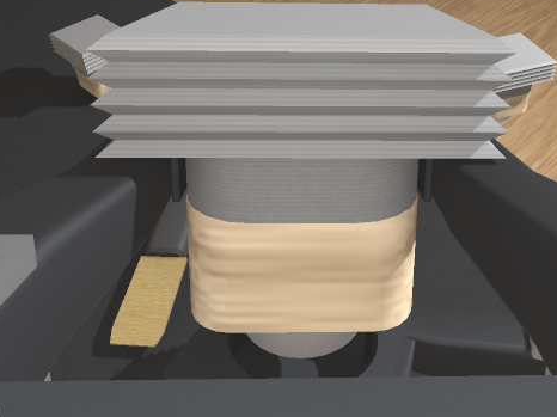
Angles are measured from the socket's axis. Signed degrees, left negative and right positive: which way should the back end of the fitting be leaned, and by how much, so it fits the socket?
+4°
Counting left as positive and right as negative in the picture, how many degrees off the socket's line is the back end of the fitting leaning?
4°
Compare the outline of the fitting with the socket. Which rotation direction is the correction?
Clockwise
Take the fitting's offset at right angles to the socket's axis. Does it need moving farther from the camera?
No.
